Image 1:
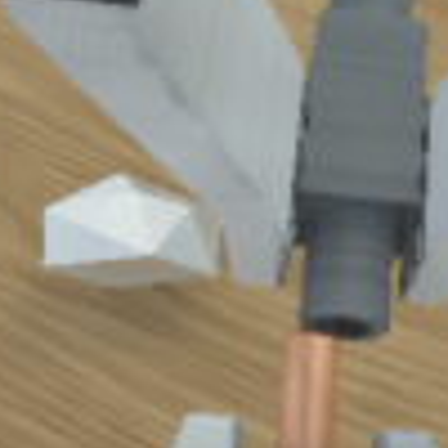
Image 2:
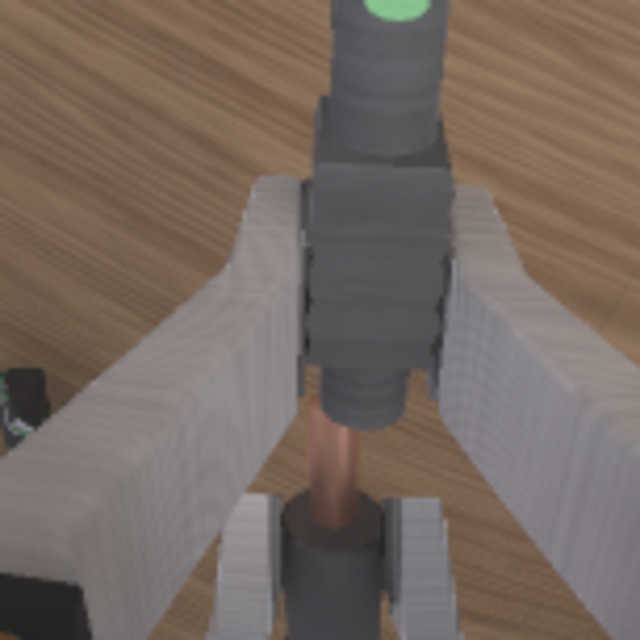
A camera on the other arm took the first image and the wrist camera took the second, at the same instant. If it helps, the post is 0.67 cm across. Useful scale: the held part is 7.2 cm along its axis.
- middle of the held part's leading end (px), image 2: (362, 403)
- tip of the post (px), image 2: (334, 398)
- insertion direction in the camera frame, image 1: [-0.03, 0.84, -0.54]
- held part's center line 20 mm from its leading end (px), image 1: (355, 178)
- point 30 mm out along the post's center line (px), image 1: (328, 114)

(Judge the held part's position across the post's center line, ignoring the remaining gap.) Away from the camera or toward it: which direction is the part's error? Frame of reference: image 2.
Toward the camera.

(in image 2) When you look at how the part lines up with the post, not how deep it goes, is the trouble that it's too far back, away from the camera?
No
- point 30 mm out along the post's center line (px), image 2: (338, 202)
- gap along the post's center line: 0.4 mm
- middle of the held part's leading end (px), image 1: (343, 328)
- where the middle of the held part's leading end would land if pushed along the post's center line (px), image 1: (342, 331)
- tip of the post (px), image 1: (312, 332)
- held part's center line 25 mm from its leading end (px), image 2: (373, 243)
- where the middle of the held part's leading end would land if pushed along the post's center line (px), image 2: (362, 405)

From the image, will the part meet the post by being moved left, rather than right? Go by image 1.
Yes

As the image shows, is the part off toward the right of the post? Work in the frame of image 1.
Yes
